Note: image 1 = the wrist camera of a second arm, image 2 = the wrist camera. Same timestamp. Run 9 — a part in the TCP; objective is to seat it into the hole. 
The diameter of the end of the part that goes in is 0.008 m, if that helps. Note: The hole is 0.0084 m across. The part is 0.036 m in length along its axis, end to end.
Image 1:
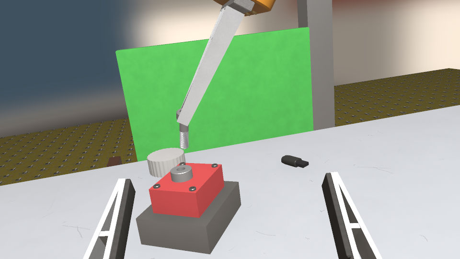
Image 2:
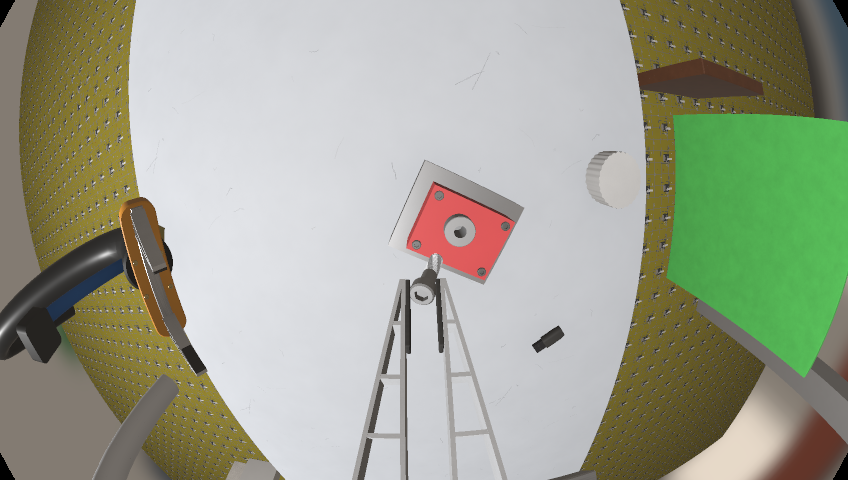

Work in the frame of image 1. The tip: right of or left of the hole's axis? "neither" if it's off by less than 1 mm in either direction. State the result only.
right
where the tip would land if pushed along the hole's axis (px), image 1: (188, 175)
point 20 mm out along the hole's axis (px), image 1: (177, 149)
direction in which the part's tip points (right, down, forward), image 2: [0.23, -0.42, 0.88]
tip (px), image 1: (184, 146)

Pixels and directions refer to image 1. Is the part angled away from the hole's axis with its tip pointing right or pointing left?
left

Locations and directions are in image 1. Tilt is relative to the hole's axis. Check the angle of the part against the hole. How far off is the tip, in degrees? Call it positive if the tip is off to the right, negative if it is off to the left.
-6.5°

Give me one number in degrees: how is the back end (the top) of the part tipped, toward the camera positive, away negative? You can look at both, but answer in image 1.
+15.5°
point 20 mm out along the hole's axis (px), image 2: (464, 240)
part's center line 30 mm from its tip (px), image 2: (424, 288)
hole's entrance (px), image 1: (180, 169)

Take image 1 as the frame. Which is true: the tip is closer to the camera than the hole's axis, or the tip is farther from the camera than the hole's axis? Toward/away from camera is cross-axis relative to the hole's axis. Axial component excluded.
closer
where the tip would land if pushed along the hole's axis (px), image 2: (434, 244)
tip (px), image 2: (436, 259)
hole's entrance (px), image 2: (460, 232)
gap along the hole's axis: 27.9 mm
